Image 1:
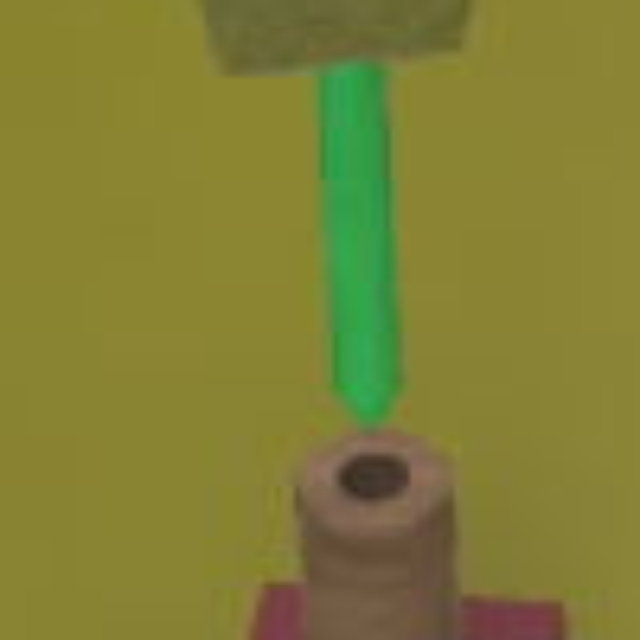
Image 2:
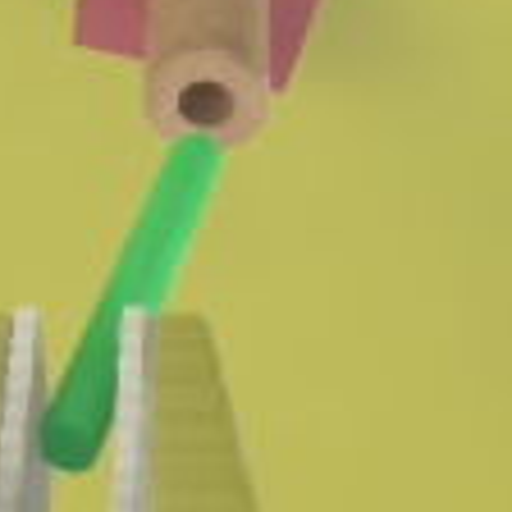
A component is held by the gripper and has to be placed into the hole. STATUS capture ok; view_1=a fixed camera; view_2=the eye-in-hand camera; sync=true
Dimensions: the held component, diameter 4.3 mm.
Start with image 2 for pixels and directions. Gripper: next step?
Swing the component's back end 14 degrees to the right, pivoting on its tip. Then slide it straight in.
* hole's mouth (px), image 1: (373, 477)
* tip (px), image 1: (369, 424)
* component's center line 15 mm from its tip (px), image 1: (358, 203)
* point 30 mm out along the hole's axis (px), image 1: (345, 95)
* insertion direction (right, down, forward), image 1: [0.02, 0.67, 0.75]
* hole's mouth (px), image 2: (206, 104)
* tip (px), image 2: (204, 137)
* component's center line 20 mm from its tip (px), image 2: (133, 296)
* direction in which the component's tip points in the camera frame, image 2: [0.24, -0.64, 0.73]
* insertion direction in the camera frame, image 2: [0.00, -0.69, 0.73]
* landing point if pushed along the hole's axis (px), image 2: (205, 104)
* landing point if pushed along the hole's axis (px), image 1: (373, 476)
